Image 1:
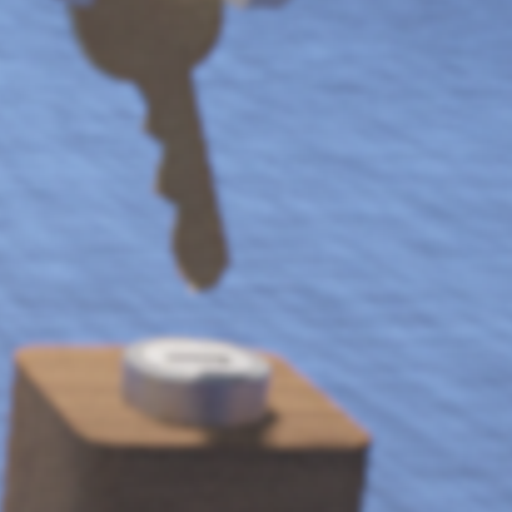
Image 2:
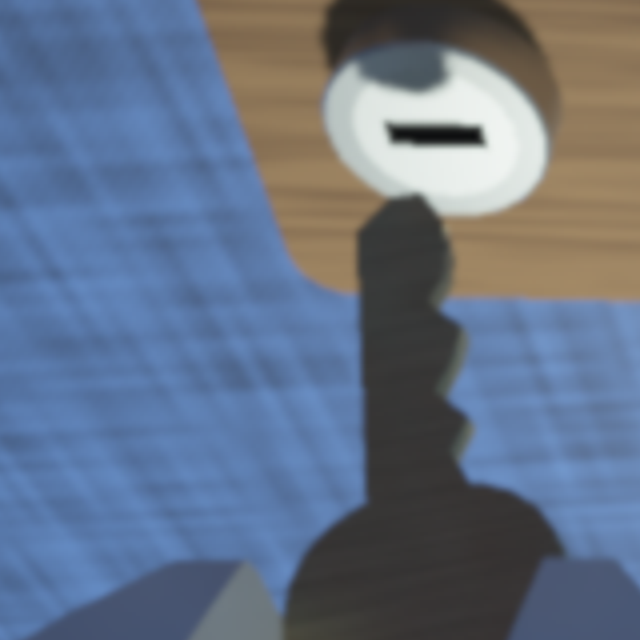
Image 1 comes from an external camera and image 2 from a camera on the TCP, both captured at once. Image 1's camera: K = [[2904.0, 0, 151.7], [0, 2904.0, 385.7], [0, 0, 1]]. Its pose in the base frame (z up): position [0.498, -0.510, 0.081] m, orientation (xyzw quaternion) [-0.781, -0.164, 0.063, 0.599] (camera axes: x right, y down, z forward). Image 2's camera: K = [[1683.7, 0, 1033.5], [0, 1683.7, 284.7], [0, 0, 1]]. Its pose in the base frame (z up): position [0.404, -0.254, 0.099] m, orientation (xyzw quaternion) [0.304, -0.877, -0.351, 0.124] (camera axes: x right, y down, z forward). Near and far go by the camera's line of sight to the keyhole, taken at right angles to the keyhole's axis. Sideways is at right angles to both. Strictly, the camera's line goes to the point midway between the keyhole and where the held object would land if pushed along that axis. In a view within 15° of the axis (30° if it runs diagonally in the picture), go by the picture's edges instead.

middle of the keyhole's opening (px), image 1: [197, 358]
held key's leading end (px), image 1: [204, 291]
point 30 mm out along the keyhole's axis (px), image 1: [220, 143]
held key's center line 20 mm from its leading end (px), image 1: [174, 146]
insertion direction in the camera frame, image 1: [-0.10, 0.96, 0.27]
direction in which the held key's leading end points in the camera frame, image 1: [0.20, 0.97, 0.10]
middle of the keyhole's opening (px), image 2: [436, 134]
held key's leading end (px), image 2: [409, 202]
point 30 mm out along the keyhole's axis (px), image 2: [341, 370]
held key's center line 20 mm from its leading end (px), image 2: [420, 398]
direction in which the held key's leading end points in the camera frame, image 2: [-0.23, -0.84, 0.50]
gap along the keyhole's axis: 9.5 mm
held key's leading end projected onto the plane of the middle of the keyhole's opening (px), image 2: [436, 135]
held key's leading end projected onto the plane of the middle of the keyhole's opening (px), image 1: [197, 358]
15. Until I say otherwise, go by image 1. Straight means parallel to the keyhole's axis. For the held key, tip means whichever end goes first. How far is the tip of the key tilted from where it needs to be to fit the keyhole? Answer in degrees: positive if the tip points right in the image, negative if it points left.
+18°
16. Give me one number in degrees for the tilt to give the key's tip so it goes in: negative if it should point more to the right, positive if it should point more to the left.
+18°
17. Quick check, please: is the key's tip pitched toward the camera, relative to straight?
Yes
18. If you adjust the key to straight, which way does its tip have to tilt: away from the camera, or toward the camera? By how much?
Away from the camera, 10 degrees
